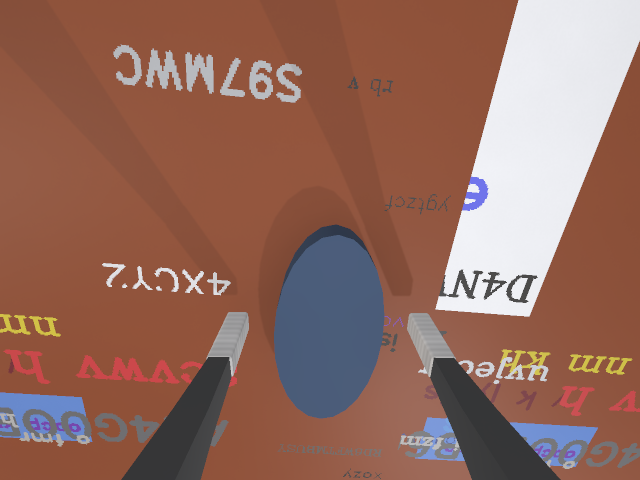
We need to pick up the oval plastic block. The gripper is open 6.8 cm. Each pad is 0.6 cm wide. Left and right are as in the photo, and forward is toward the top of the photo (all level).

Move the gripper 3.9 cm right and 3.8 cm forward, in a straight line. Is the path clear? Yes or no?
No

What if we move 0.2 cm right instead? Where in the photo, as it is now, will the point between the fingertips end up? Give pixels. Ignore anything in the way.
(333, 321)

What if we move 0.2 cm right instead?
(332, 321)

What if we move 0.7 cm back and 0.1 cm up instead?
(328, 337)
